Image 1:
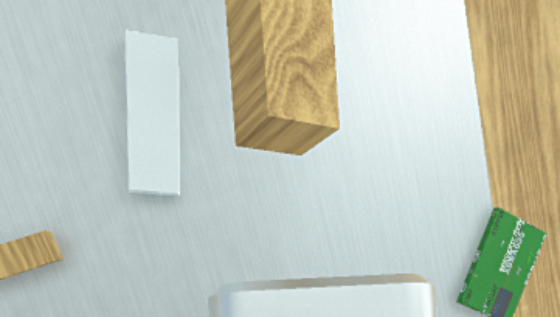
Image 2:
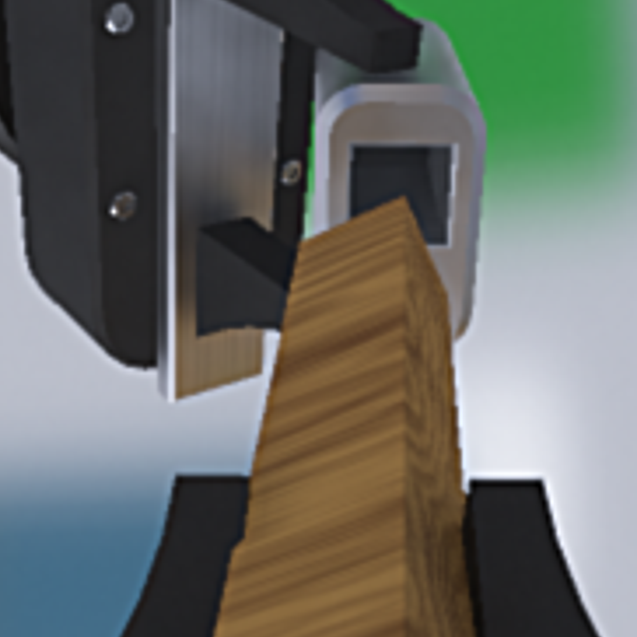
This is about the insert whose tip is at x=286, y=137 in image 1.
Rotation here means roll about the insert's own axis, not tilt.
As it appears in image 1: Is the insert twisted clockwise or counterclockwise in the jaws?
clockwise

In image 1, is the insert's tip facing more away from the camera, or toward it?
toward
